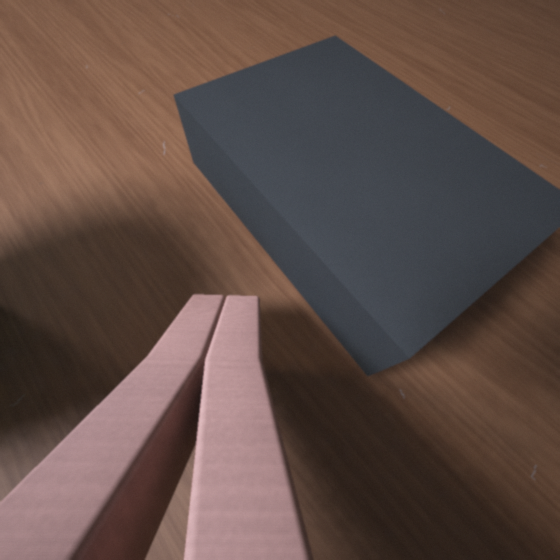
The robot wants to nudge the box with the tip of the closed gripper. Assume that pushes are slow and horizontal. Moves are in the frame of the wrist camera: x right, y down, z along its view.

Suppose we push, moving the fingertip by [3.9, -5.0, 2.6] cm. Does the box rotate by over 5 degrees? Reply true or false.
false
